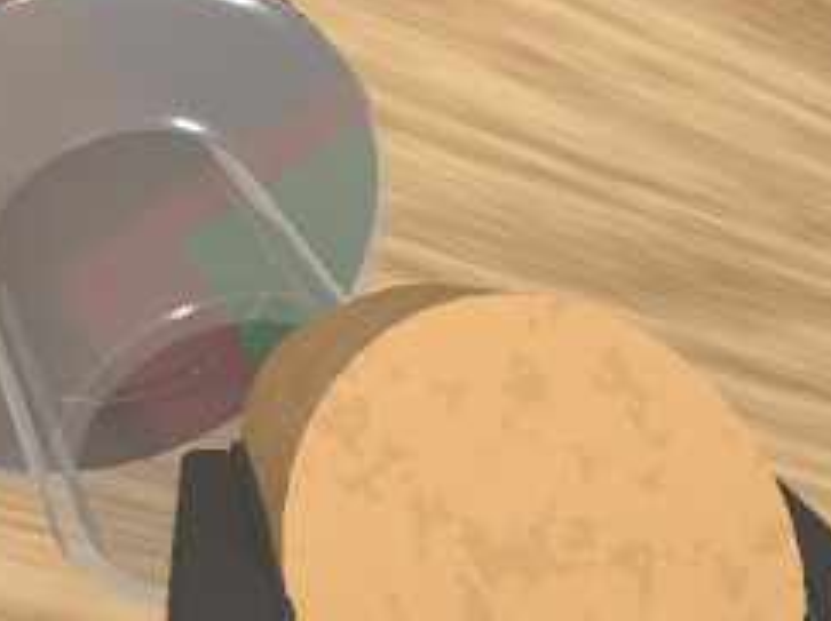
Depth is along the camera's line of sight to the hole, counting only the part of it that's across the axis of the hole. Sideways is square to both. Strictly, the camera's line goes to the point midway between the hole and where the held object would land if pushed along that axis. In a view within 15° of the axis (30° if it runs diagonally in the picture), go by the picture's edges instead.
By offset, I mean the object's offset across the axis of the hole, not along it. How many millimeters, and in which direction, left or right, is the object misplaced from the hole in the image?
12.5 mm, right

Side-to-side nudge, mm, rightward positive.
-12.5 mm

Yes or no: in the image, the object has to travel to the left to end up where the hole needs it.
Yes

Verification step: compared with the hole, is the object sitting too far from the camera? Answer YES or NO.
NO

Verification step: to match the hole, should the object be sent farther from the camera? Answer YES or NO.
YES

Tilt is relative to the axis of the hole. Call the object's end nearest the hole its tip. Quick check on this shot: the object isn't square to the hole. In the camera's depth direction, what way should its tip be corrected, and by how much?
Toward the camera, 31°

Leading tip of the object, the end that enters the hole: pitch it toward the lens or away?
Toward the lens

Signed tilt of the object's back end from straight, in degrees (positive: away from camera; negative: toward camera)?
-31°
